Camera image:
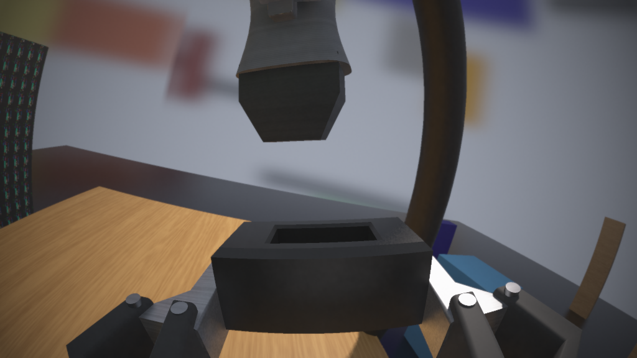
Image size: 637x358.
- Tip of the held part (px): (295, 141)
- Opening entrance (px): (323, 232)
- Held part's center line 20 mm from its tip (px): (293, 76)
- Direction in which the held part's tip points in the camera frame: [0.03, 0.99, 0.13]

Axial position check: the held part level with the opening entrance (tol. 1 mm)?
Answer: No
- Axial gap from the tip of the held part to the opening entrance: 2.69 cm
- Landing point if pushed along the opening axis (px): (298, 227)
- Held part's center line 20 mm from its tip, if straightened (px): (293, 76)

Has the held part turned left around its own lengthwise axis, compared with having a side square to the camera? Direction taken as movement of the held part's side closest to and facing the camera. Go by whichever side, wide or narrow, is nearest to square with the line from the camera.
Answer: Yes

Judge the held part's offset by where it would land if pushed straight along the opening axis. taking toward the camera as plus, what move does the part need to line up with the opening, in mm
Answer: +5.2 mm

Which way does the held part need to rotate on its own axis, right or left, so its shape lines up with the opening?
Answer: Right

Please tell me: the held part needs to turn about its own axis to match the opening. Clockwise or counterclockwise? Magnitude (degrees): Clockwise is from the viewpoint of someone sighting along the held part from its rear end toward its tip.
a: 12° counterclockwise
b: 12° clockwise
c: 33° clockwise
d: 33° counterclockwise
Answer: a

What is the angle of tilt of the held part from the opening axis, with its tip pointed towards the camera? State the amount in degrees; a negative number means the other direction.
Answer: 0

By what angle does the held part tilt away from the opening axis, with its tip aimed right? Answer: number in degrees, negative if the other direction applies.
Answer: 0

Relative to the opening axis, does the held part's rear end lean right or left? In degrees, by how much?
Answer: 0°
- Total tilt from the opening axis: 0°
